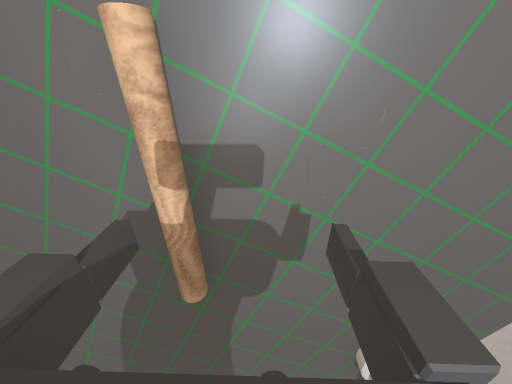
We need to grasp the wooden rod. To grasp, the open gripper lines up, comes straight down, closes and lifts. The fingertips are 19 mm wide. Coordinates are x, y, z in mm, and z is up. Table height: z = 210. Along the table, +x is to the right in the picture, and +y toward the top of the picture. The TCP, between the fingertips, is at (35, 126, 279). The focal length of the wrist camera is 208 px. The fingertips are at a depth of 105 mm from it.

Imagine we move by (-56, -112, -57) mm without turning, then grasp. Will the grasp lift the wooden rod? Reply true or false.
true

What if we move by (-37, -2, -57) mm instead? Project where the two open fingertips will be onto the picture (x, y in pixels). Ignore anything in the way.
(127, 187) and (257, 189)

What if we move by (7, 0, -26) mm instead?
(168, 207) and (327, 210)
